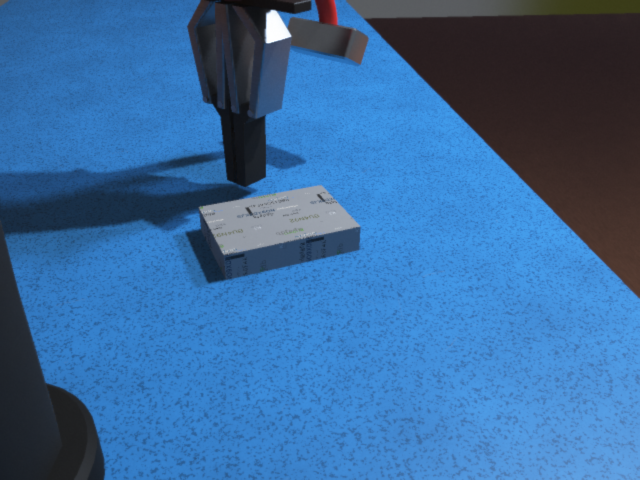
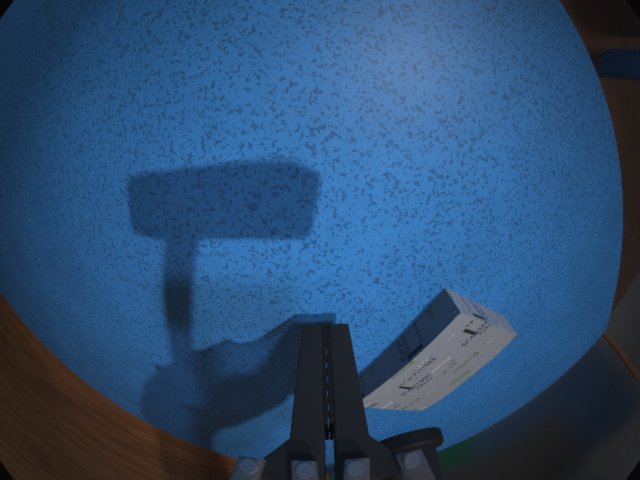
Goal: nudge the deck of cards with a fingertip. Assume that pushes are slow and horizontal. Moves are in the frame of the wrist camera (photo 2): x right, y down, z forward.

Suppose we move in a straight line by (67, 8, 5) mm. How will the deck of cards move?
It slides, and turns clockwise by about 30° (seen from above).
